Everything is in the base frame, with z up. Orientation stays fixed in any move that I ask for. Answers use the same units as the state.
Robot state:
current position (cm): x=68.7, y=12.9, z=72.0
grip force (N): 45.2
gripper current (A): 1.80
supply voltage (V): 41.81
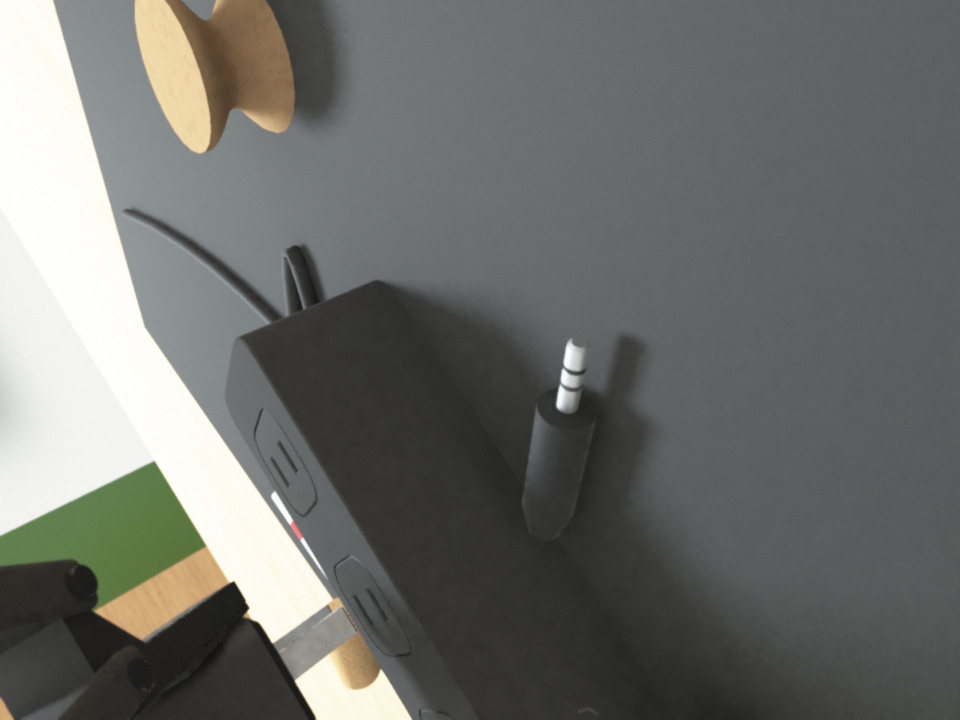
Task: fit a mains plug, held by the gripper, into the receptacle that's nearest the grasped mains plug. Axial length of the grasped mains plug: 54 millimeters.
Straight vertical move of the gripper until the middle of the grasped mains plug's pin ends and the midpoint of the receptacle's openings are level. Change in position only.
x=0.0, y=0.0, z=-0.4
